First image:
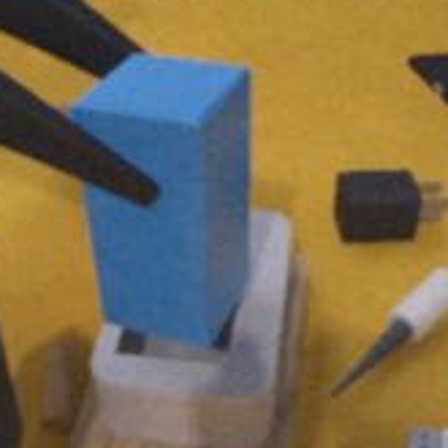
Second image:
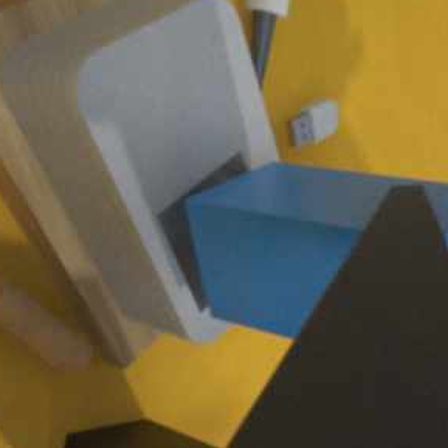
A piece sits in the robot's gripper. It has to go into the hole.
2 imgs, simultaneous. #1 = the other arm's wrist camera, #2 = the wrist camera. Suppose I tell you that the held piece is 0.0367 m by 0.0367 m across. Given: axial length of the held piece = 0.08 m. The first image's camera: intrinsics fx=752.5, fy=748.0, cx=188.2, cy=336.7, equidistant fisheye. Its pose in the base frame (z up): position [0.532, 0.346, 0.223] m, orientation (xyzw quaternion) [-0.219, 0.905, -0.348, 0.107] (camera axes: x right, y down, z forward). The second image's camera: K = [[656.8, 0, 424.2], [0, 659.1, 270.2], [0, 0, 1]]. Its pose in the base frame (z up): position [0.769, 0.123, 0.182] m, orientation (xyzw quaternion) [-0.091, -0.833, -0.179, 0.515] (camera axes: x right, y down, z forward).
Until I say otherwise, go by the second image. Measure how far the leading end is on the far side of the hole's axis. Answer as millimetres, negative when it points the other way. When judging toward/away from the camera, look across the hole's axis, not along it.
0

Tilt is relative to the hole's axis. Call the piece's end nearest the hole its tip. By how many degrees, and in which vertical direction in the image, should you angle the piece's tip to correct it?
2° up

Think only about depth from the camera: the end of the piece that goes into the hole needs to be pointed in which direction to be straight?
Toward the camera

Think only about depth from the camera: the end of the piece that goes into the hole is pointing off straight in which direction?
Away from the camera

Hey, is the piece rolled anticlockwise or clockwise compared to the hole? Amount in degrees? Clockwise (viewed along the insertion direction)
clockwise, 13°

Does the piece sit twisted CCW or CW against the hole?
It sits twisted 13° CW.
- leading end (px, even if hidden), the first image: (178, 302)
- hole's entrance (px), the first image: (179, 318)
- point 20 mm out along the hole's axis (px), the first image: (176, 275)
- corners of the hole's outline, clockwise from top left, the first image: (138, 277), (240, 286), (226, 365), (114, 353)
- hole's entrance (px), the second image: (220, 231)
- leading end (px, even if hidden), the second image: (239, 236)
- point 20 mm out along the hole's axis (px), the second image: (272, 244)
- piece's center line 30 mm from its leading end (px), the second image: (318, 251)
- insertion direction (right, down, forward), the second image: [-0.89, -0.21, 0.40]
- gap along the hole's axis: 8 mm
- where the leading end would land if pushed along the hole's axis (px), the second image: (220, 231)
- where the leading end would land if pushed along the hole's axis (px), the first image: (179, 318)
